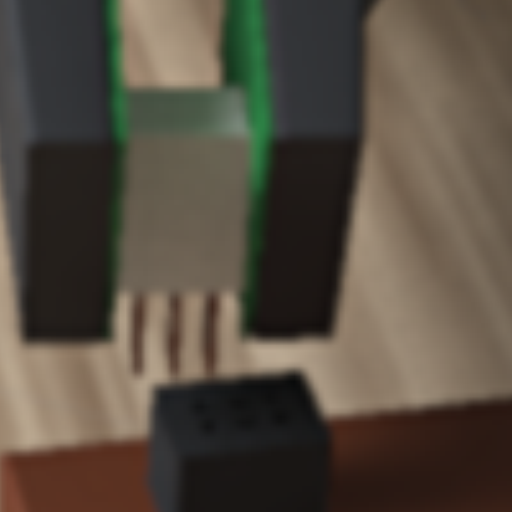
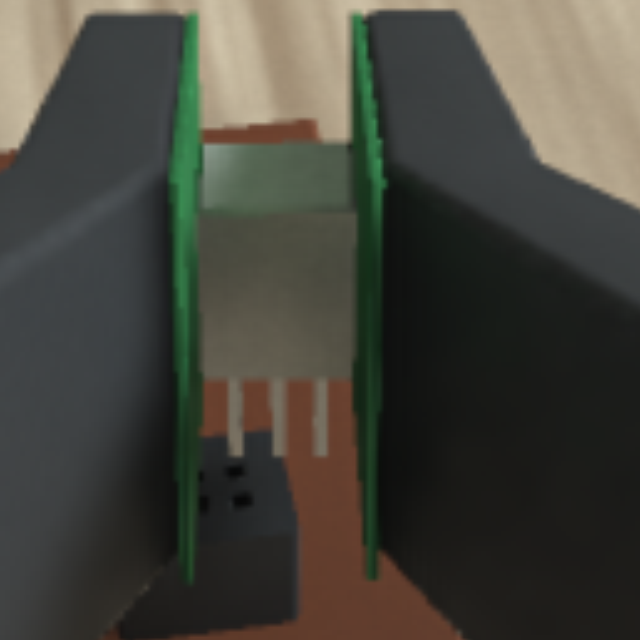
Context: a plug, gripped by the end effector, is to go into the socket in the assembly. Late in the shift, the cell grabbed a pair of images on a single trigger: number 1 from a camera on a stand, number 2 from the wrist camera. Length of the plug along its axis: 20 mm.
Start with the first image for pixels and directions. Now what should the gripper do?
Turn the plug 9° counterclockwise, as seen from its upper end. Move the plug 5.0 mm right and 0.7 mm away from the camera. Then push it straight in.
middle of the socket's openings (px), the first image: (240, 411)
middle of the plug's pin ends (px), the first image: (172, 362)
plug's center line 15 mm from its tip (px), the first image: (180, 178)
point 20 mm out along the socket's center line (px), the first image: (254, 169)
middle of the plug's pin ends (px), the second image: (278, 436)
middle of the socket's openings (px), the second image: (197, 489)
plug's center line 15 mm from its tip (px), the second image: (276, 249)
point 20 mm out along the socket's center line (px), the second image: (186, 245)
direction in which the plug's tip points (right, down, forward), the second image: [0.00, 0.73, 0.68]
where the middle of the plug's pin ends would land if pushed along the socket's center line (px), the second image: (278, 486)
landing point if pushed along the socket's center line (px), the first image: (170, 414)
